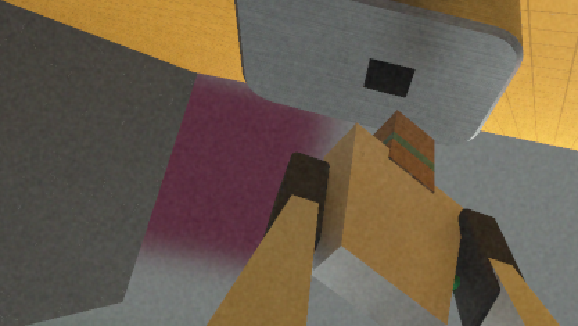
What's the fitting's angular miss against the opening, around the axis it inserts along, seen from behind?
26 degrees clockwise
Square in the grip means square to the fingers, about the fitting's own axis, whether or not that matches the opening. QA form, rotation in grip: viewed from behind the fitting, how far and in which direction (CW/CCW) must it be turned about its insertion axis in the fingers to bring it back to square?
18° CCW
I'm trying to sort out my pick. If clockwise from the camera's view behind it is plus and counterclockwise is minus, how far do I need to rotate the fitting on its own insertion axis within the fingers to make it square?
-18°
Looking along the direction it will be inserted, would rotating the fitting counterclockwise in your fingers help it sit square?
Yes
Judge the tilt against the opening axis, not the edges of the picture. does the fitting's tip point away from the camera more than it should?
yes
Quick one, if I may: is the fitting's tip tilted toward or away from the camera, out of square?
Away
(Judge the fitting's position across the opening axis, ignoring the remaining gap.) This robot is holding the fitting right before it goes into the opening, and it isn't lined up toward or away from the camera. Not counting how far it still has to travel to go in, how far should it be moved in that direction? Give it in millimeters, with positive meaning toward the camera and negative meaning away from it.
+4.4 mm
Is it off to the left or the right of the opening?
right
